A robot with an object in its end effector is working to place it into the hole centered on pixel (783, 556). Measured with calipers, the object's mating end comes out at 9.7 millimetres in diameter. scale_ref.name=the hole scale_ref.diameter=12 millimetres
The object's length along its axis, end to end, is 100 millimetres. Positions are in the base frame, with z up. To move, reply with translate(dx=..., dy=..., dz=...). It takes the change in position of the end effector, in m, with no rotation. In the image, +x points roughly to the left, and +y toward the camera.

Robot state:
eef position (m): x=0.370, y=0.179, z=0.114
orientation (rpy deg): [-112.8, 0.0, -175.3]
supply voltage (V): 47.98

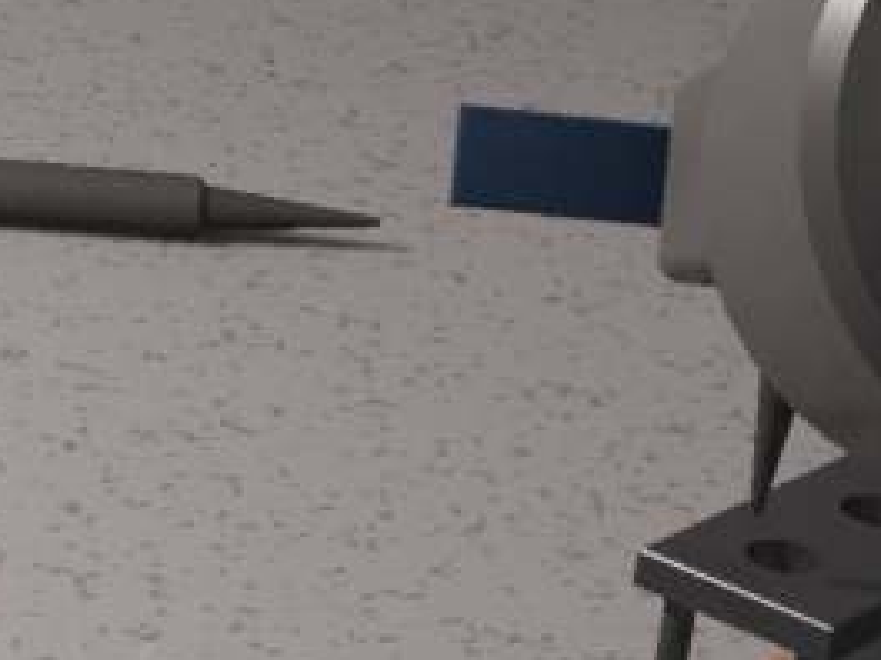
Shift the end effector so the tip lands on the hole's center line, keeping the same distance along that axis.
translate(dx=-0.006, dy=-0.009, dz=0.000)
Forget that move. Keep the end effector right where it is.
translate(dx=0.000, dy=0.000, dz=0.000)
